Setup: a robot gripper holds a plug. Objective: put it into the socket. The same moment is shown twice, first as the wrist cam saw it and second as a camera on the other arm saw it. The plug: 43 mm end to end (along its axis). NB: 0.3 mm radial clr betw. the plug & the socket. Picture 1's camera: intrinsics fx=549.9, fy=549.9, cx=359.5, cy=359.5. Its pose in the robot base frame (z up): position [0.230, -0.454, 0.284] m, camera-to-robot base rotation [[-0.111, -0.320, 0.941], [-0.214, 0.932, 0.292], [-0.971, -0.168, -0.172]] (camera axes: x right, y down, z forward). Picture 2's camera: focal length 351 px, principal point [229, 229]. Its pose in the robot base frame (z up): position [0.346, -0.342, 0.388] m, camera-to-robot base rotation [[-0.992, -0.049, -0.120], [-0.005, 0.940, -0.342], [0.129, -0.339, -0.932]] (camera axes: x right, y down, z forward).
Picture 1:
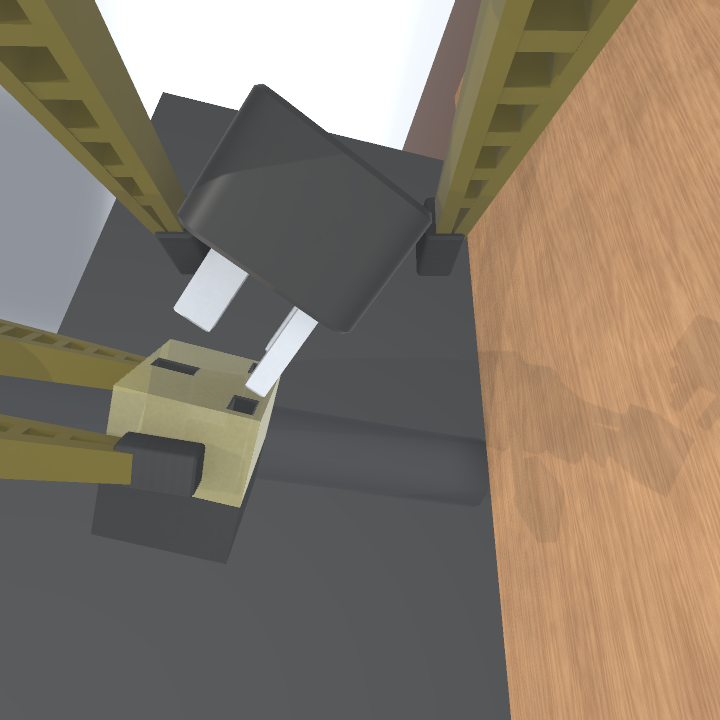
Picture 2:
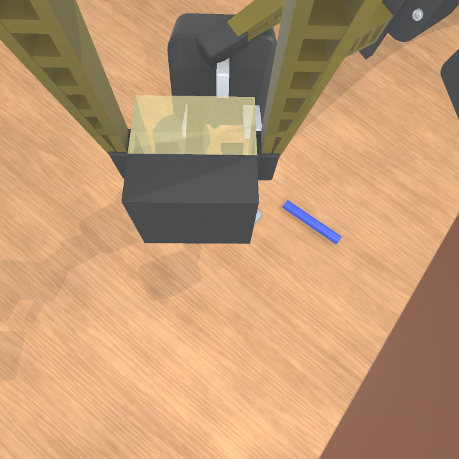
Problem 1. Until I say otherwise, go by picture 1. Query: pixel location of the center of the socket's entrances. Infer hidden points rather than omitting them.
[210, 375]

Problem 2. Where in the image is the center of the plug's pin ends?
[225, 341]

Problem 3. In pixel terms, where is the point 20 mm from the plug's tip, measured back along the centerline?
[281, 258]

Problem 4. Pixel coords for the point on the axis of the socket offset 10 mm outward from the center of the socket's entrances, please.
[219, 331]

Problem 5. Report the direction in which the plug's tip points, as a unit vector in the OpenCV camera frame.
[-0.59, 0.77, 0.24]

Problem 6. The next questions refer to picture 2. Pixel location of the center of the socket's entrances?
[198, 128]

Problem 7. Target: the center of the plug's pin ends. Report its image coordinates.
[222, 108]

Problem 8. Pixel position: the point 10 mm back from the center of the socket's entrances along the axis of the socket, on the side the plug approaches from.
[199, 104]

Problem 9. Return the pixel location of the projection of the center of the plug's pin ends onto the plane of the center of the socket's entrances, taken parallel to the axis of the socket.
[222, 135]

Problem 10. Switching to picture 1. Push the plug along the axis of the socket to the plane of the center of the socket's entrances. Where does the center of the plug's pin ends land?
[215, 390]

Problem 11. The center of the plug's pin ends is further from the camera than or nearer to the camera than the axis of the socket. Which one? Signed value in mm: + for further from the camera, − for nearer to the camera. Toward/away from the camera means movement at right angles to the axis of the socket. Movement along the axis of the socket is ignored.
-7.9

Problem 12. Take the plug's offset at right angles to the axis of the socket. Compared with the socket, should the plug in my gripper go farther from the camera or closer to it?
It should go farther from the camera.

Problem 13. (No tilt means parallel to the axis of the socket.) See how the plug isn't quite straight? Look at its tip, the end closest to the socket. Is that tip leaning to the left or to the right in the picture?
Left

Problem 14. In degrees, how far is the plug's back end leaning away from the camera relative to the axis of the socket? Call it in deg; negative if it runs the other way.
-4

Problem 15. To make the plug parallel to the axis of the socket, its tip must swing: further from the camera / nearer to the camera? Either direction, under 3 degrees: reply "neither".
nearer

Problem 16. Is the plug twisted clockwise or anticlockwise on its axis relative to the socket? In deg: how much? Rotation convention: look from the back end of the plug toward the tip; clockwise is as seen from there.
0 degrees
